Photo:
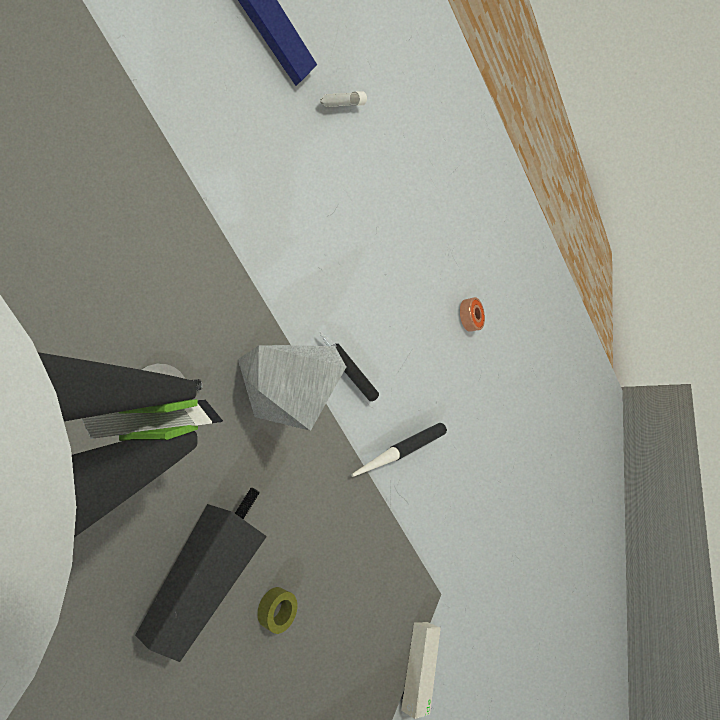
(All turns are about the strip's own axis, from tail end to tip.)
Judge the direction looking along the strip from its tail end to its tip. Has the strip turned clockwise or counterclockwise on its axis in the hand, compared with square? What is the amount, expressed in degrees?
clockwise, 30°

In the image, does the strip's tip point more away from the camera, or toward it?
away

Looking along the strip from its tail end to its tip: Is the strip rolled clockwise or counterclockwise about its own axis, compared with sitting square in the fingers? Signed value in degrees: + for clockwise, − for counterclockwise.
30

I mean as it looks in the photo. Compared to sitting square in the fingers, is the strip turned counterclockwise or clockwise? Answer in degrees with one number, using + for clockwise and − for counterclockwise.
30
